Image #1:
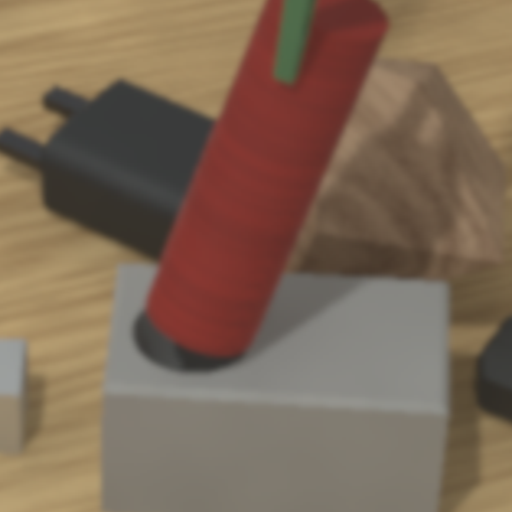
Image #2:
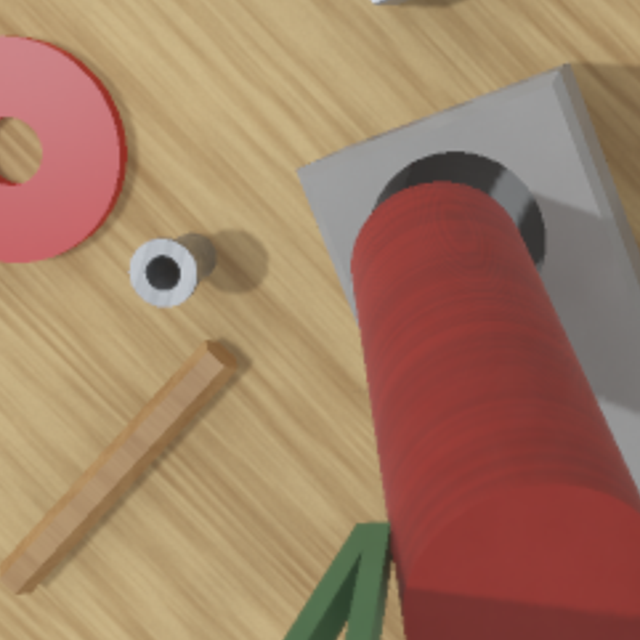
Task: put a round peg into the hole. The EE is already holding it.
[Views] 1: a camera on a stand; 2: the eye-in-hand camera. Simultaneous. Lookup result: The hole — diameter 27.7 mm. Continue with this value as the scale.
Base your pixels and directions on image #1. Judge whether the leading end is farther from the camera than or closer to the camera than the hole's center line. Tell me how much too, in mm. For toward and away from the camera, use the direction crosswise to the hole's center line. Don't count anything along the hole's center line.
Closer, 2.8 mm
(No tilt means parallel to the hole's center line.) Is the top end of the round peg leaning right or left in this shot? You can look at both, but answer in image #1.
Right.
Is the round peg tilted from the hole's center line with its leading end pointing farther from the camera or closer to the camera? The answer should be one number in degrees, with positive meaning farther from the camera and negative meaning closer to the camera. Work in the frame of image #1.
-8
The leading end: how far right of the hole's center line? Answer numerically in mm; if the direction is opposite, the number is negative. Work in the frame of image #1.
1.5
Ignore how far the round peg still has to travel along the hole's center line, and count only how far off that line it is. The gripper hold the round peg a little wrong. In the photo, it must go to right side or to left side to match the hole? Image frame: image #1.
Left side
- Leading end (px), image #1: (200, 318)
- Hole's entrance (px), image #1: (193, 332)
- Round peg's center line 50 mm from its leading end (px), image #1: (276, 135)
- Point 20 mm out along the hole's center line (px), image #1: (195, 265)
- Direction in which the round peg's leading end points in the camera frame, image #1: [-0.31, 0.78, 0.54]
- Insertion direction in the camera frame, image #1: [-0.01, 0.74, 0.67]
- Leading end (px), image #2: (438, 264)
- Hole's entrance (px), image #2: (456, 240)
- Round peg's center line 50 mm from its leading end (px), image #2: (487, 429)
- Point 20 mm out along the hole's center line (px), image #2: (439, 263)
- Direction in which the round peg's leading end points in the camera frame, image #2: [-0.16, -0.37, 0.91]
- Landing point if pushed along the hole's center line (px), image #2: (444, 256)
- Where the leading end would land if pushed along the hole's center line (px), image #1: (199, 340)
